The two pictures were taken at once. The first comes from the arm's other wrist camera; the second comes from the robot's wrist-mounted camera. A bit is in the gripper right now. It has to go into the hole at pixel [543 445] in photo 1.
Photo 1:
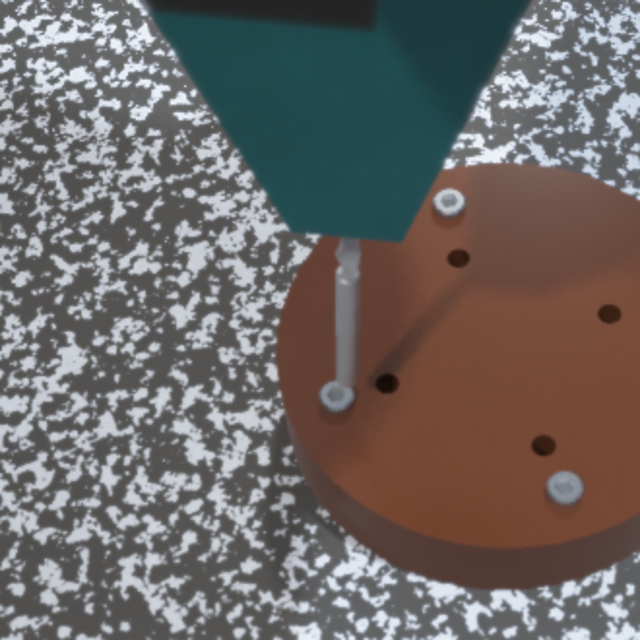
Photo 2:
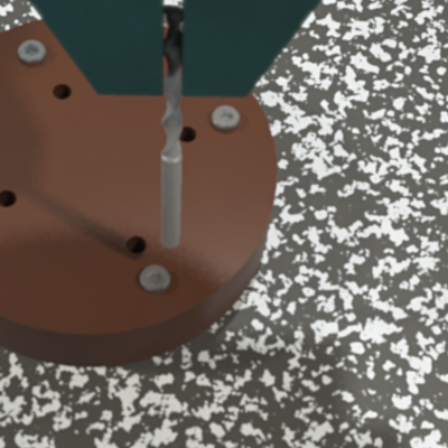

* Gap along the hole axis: 10.1 mm
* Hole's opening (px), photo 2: [186, 134]
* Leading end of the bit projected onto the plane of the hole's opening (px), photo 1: [352, 415]
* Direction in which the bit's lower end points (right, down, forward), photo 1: [-0.03, 0.46, 0.89]
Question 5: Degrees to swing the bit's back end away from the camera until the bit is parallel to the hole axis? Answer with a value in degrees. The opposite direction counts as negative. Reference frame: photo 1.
-1
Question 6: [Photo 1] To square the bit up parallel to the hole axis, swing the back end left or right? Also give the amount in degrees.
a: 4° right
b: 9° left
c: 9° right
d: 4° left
d
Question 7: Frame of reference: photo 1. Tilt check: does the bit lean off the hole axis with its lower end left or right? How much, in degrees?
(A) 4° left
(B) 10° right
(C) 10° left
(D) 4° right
A
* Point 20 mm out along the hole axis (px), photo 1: [552, 372]
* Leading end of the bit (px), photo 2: [170, 241]
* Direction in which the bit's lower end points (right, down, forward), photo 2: [-0.03, 0.46, 0.89]
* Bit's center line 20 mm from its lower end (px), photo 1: [347, 295]
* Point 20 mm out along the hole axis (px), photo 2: [191, 69]
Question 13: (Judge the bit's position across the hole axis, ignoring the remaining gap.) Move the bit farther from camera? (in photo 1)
No
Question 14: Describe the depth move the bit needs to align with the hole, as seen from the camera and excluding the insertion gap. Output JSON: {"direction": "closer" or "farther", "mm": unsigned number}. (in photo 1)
{"direction": "closer", "mm": 5.4}
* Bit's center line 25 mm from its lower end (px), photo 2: [171, 152]
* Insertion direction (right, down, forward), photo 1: [0.04, 0.45, 0.89]
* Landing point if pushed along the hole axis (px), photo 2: [169, 268]
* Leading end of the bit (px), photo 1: [347, 379]
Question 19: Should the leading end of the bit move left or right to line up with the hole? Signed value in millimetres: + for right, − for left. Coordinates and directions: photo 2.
1.8
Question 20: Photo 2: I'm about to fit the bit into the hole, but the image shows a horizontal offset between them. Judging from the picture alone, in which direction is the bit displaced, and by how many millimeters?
Left, 1.8 mm.
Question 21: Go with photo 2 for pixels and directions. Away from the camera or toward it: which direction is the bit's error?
Toward the camera.
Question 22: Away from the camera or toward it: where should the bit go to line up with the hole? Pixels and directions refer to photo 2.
Away from it
